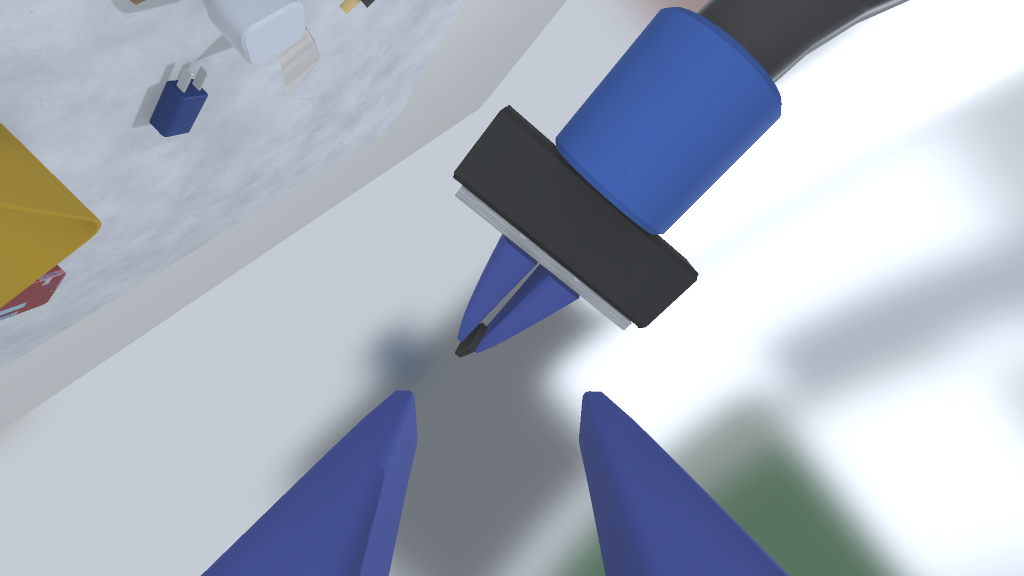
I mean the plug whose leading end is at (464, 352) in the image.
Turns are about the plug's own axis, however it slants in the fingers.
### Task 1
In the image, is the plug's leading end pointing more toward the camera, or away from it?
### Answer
toward

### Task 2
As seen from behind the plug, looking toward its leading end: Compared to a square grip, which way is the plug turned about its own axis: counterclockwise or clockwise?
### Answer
counterclockwise

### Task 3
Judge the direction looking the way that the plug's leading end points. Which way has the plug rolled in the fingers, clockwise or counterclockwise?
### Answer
counterclockwise

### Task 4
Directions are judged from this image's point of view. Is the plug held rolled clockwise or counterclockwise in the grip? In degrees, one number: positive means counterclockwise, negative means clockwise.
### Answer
-7
